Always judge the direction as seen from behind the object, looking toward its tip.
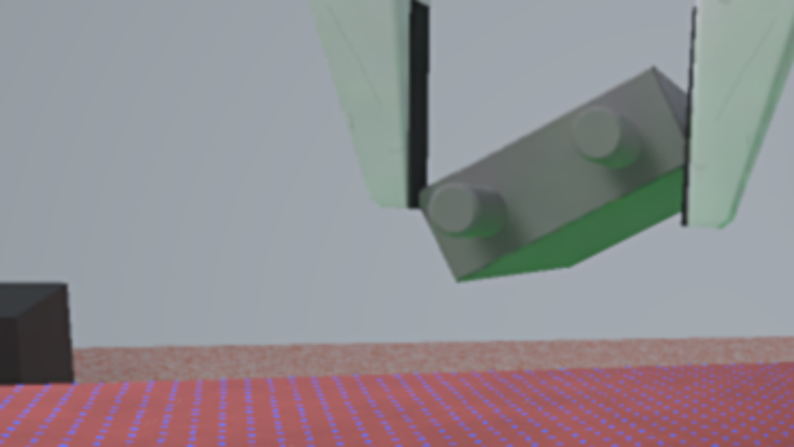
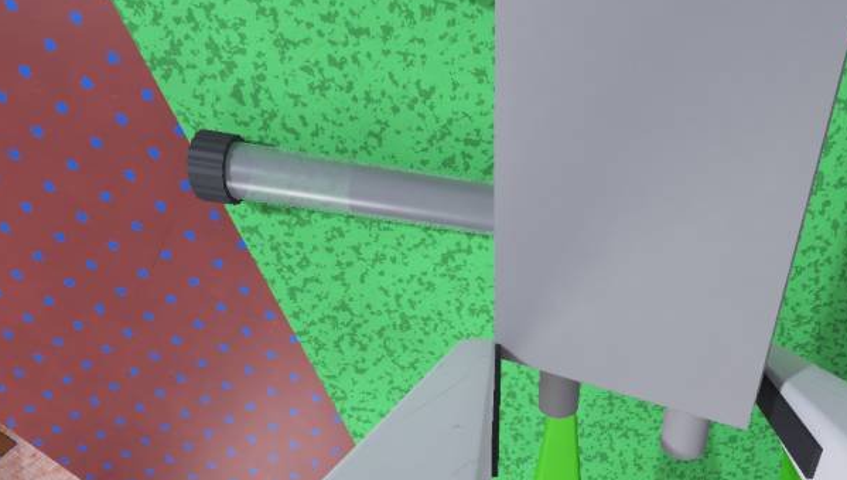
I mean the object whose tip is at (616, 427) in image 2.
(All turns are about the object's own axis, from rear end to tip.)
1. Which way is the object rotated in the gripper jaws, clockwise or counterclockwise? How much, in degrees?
clockwise, 29 degrees
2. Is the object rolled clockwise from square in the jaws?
yes
